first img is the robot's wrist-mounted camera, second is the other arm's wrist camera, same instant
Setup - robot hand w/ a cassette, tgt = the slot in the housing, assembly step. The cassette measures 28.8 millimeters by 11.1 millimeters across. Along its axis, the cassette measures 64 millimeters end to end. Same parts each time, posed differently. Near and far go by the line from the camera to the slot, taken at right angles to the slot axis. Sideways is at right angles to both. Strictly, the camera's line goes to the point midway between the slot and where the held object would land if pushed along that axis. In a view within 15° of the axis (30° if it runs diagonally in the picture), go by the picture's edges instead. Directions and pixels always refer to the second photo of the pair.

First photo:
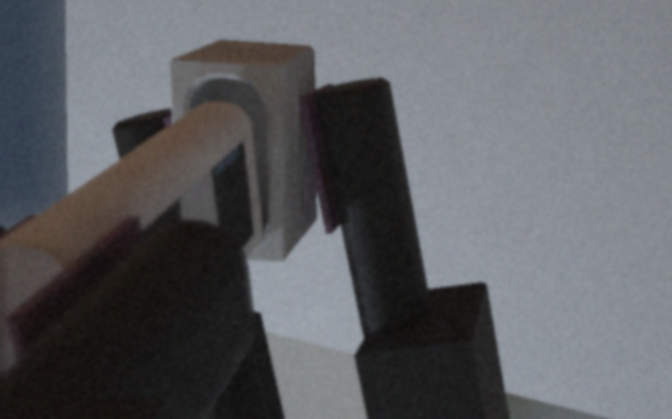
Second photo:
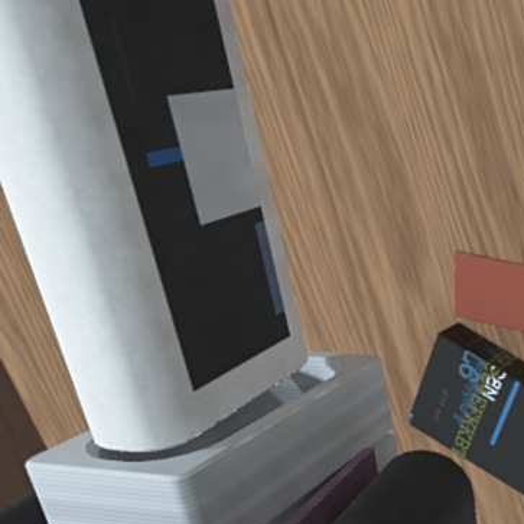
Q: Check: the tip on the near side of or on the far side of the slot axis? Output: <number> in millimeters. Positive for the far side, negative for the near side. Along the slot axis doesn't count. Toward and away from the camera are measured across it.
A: -1.8
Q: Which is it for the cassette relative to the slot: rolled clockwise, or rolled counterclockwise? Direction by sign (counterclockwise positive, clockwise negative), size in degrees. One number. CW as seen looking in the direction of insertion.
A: 3
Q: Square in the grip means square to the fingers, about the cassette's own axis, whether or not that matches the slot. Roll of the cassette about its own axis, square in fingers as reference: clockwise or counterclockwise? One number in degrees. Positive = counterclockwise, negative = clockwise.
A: 0
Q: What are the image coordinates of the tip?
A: (213, 397)
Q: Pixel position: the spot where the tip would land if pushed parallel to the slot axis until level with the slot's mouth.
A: (216, 408)
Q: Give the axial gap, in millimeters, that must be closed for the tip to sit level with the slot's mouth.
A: 1.4 mm

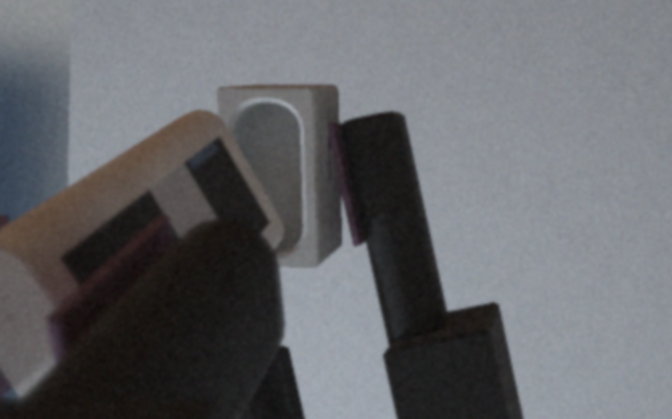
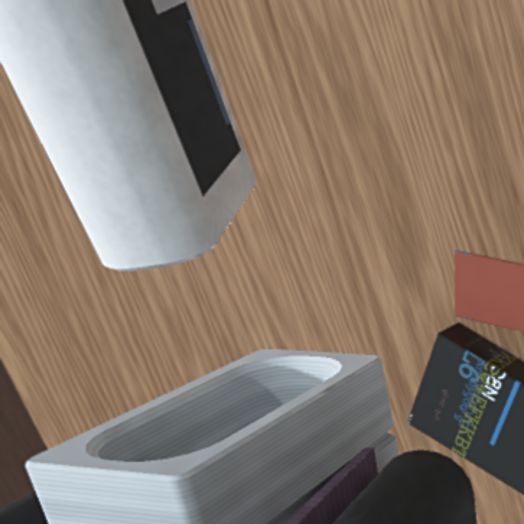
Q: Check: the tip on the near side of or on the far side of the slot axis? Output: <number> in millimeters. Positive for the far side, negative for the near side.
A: 1.8
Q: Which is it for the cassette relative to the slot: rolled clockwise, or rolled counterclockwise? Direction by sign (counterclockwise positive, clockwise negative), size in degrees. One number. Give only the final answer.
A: 25
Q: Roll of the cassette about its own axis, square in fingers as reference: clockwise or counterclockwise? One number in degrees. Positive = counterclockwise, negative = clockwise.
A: 25
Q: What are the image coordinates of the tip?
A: (189, 221)
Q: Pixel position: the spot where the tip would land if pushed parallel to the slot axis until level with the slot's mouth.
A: (236, 394)
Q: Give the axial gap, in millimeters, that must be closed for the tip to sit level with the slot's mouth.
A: 21.6 mm

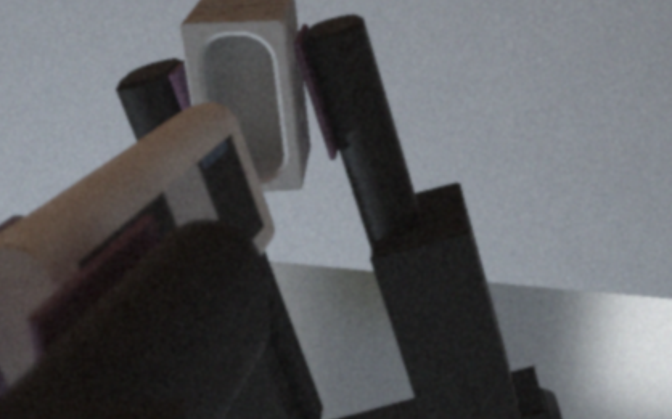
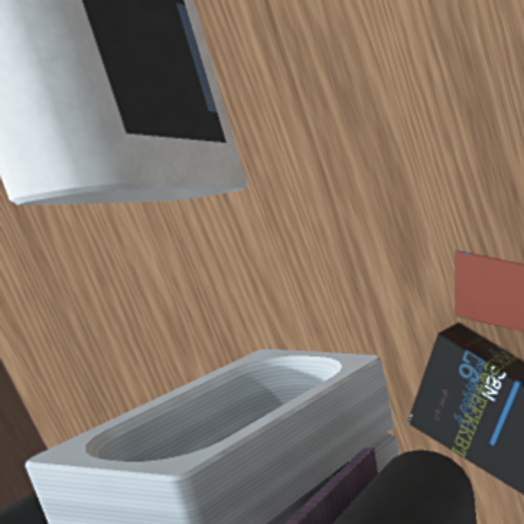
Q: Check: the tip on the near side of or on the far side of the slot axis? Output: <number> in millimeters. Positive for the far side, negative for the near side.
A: -2.7
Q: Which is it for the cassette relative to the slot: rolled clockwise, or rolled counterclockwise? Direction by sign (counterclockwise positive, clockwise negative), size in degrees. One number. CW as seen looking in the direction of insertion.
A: 13
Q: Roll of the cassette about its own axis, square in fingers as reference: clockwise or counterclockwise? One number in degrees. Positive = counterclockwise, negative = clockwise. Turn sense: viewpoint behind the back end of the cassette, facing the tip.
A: 13
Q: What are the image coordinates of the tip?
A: (146, 195)
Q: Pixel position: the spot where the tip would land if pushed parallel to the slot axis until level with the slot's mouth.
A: (209, 412)
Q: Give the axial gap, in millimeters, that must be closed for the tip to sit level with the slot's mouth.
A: 25.3 mm

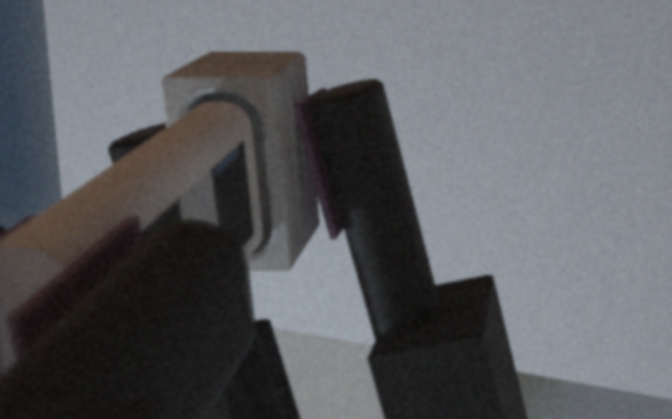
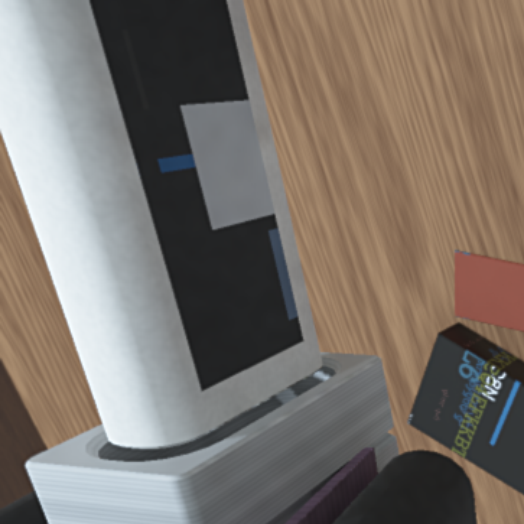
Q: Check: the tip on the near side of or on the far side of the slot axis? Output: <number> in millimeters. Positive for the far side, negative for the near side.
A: 0.0
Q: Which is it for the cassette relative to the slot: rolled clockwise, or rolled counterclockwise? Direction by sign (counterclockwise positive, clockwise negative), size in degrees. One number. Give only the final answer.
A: 0
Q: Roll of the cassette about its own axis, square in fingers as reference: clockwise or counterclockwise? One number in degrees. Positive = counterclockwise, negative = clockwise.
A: 0
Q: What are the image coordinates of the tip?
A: (227, 399)
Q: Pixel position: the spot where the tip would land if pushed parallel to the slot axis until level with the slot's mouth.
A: (227, 400)
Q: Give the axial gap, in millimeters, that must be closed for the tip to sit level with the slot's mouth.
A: 0.1 mm
